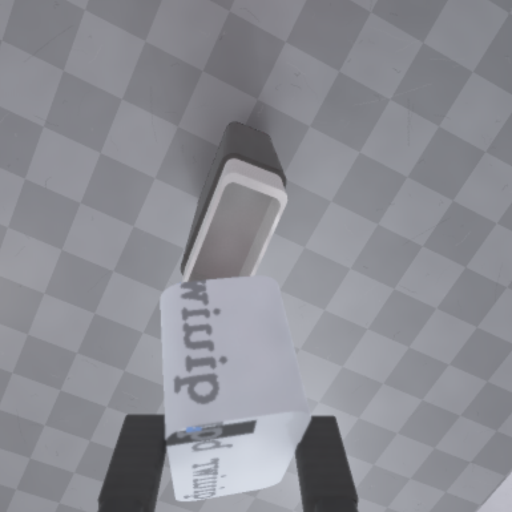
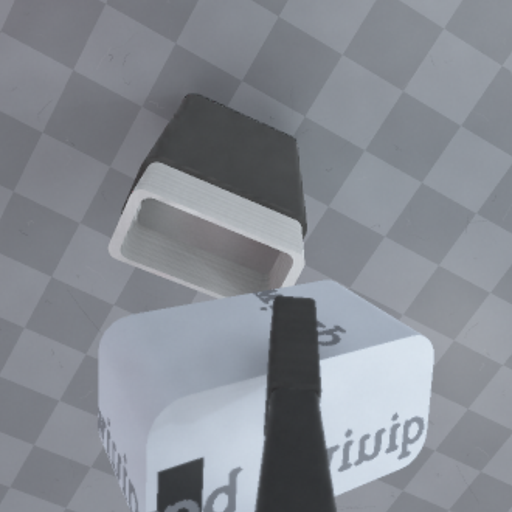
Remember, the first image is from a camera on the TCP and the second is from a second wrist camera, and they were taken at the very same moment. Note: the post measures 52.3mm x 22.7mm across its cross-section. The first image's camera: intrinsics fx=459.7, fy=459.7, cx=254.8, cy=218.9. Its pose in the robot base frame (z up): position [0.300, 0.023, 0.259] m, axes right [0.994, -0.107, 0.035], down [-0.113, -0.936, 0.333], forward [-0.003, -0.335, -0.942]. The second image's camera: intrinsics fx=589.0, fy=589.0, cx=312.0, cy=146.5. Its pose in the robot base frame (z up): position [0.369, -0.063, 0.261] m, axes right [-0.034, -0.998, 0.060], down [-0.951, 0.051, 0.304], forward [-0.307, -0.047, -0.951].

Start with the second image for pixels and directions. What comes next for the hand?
Tilt the held component's back end 26.8° to the left and 12.5° further from the camera, pivoting on its leading end. Turn it 20.0° clockwise, as seen from its back end. Shift the held component 10 mm to the left and 2 mm nearer to the camera. Then push it straight on.
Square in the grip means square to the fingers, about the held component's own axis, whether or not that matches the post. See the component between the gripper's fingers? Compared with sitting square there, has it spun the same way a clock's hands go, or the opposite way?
It has spun the same way as a clock's hands, by 2.4°.
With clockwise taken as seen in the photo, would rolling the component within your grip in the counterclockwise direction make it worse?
No
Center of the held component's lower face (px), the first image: (217, 339)
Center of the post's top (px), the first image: (231, 249)
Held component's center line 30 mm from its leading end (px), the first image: (233, 456)
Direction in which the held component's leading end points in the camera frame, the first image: [-0.17, -0.73, 0.66]
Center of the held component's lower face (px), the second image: (233, 356)
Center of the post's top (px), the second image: (207, 256)
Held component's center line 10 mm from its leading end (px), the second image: (254, 377)
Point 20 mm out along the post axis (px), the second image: (199, 294)
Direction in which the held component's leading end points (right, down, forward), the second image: [-0.53, -0.16, 0.83]
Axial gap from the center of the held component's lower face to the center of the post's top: 39 mm
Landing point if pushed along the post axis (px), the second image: (243, 267)
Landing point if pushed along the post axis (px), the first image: (222, 275)
